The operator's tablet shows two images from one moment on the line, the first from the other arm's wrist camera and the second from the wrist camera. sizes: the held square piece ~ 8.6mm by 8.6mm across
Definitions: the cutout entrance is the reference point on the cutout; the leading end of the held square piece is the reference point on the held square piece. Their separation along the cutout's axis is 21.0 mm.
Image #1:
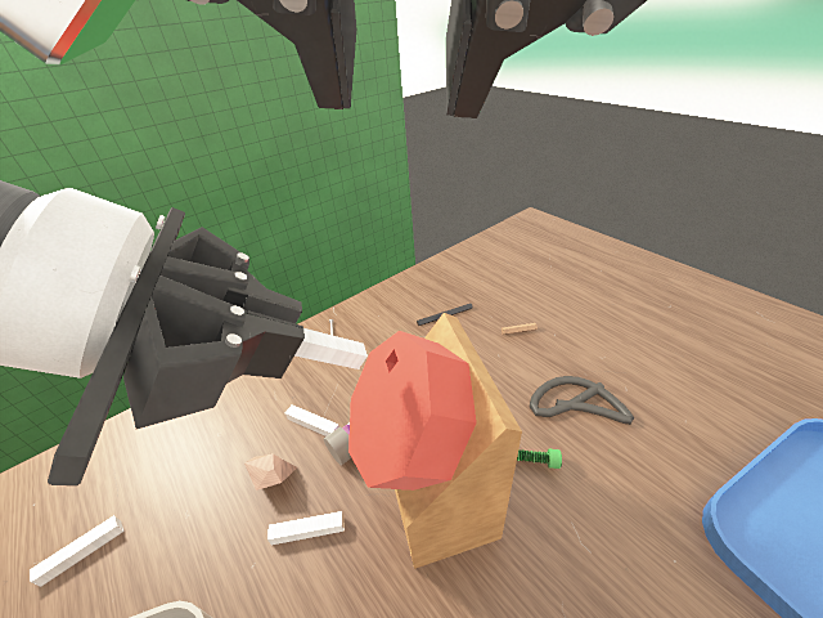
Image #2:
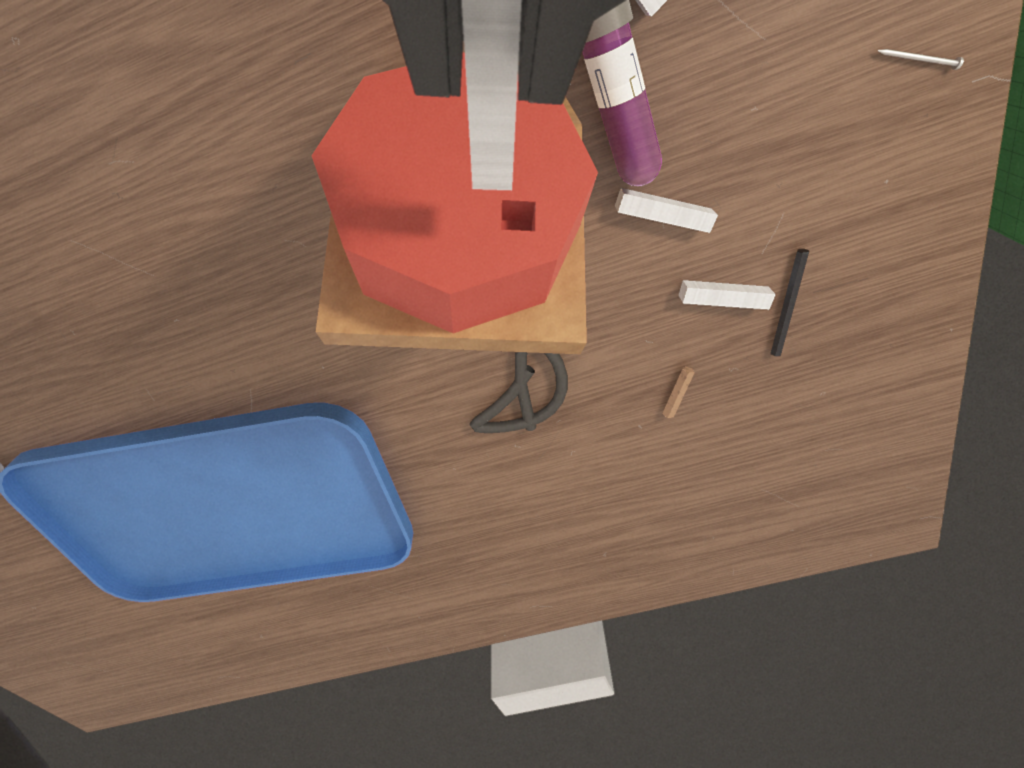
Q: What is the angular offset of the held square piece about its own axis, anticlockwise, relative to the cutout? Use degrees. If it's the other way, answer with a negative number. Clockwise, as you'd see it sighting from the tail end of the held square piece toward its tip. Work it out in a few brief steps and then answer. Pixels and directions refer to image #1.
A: Across its tip, its midline runs from (356, 362) to (365, 349)
Matched to the cutout, that would run from (356, 362) to (365, 349)
So it's rolled about 0°
=> 0
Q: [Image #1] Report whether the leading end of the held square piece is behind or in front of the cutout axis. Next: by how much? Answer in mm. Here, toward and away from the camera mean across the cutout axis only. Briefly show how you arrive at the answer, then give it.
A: Image #1: tip at (361, 356), cutout at (391, 360)
Image #2: tip at (492, 173), cutout at (518, 215)
Let g be the gap along the axis, d the offset away from image #1's camera, and s the offset downward in image #1
s ≈ 1.6 mm
In image #1 it looks 14.1 mm out along the axis: 0.86 g + 0.51 d = 14.1
In image #2 it looks -6.9 mm across the axis (right is positive): 0.72 d - 0.69 s = -6.9
Solving: g = 21.2 mm, d = -8.0 mm
=> in front, 8.0 mm
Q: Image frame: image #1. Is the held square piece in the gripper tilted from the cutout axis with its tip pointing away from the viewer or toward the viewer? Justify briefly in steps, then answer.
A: Tip at (361, 356)
20 mm back along its center line: (321, 347)
If it were straight, that would be at (321, 345)
The difference has a component of 0.4 px toward the viewer
At about 0.81 px/mm, that's 0.4 / 0.81 = 0.5 mm
Its tail end leans asin(0.5 / 20) = 1° that way, so its tip points away from the viewer
=> away
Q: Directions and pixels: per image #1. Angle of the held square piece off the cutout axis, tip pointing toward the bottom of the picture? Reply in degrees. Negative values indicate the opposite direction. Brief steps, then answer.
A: Tip at (361, 356)
20 mm back along its center line: (321, 347)
If it were straight, that would be at (321, 345)
The difference has a component of 1.1 px toward the bottom of the picture
At about 2.33 px/mm, that's 1.1 / 2.33 = 0.5 mm
Its tail end leans asin(0.5 / 20) = 1° that way, so its tip points toward the top of the picture
=> -1
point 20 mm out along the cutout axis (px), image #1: (357, 351)
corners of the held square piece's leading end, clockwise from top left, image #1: (363, 343), (367, 356), (358, 369), (355, 356)
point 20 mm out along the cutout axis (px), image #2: (525, 164)
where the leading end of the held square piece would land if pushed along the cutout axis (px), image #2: (490, 226)
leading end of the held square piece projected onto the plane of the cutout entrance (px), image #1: (398, 366)
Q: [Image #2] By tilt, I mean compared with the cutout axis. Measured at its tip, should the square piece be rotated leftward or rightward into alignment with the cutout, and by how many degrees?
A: Leftward, 2°
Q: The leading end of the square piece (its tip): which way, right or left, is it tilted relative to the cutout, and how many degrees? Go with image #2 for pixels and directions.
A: Right, 2°
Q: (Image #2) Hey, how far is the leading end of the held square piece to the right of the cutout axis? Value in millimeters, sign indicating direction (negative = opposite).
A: -7.1
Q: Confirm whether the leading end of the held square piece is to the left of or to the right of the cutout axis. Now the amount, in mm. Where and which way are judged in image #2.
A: left, 7.1 mm
